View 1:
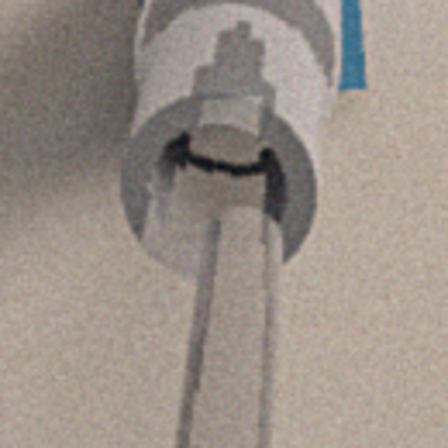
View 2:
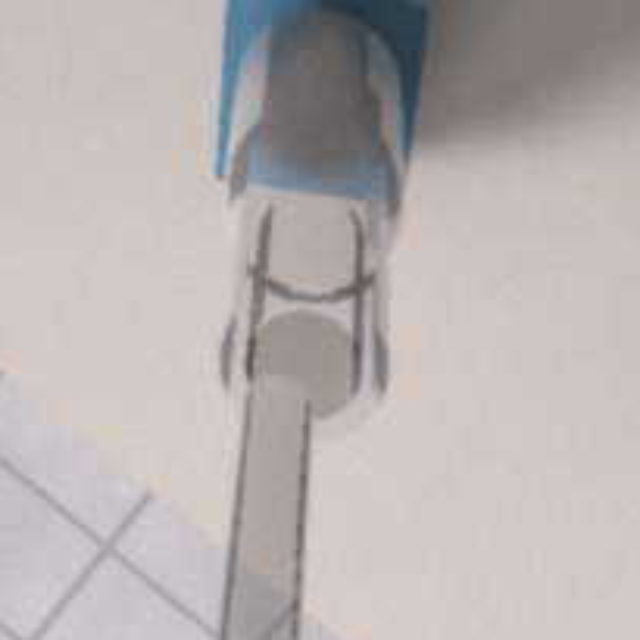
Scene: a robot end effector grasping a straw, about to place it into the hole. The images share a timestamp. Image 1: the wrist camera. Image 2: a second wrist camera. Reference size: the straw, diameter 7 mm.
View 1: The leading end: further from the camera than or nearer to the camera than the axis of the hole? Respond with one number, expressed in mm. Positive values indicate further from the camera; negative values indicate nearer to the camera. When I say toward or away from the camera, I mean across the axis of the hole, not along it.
1

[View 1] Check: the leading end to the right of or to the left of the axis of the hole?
Right
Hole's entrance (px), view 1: (219, 191)
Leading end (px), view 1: (242, 245)
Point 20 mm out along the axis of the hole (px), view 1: (208, 270)
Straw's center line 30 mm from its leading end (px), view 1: (229, 384)
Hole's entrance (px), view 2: (304, 367)
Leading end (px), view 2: (278, 406)
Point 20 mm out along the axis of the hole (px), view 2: (298, 466)
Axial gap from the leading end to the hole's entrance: 11 mm
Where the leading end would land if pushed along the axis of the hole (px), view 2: (282, 353)
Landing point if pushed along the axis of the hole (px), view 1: (247, 203)

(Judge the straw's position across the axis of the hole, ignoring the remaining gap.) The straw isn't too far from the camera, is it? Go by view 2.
No, it isn't.

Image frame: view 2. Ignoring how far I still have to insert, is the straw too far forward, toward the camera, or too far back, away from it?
It's too far forward.
